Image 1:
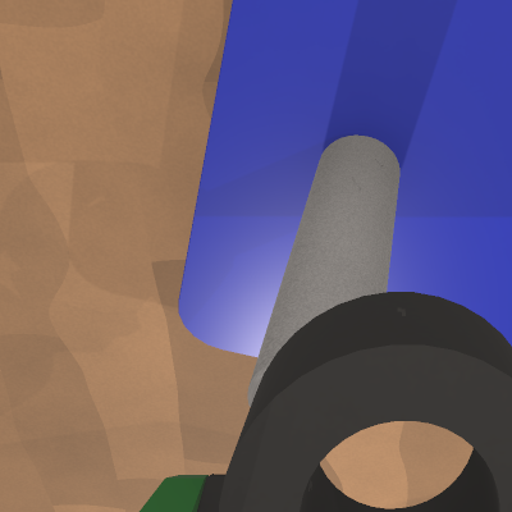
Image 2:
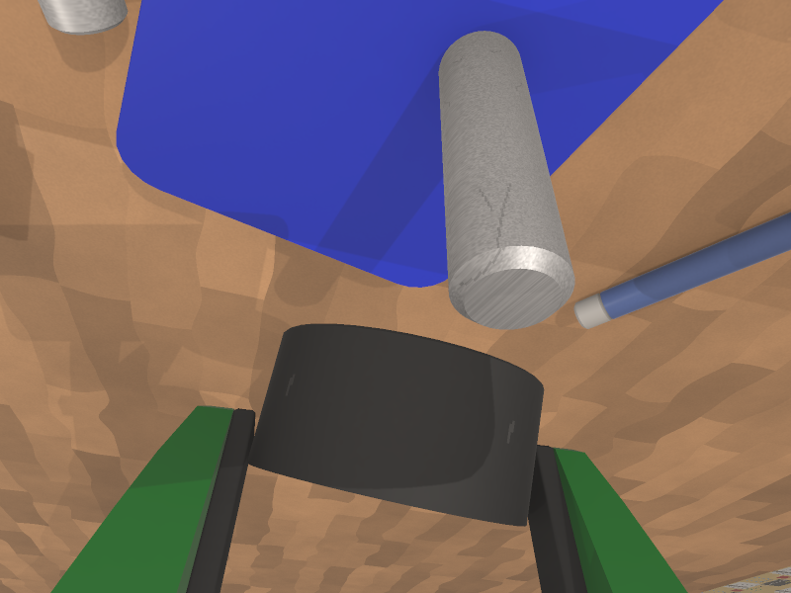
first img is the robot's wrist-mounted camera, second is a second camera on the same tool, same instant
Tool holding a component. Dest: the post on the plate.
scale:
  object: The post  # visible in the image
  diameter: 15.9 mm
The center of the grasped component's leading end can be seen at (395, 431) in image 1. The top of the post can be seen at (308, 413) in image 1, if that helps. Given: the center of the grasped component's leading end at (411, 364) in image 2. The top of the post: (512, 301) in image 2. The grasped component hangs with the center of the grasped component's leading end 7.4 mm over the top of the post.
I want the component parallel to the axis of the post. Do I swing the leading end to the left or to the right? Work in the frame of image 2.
left
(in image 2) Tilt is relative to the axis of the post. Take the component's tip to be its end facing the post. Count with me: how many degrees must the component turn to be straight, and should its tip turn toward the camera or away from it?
20.5 degrees, away from the camera.
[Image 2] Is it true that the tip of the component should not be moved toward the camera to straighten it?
Yes
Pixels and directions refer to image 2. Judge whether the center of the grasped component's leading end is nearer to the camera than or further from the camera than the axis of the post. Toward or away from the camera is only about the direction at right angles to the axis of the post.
further
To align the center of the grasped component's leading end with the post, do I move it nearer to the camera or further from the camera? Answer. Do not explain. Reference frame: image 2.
nearer
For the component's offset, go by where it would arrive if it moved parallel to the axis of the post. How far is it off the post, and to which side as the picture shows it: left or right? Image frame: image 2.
12.9 mm to the left
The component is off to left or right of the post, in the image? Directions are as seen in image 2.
Left
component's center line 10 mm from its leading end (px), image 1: (399, 484)
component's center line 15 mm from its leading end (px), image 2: (384, 492)
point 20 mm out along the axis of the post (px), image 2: (533, 452)
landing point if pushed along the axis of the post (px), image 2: (411, 316)
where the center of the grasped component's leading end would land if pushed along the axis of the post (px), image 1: (400, 378)
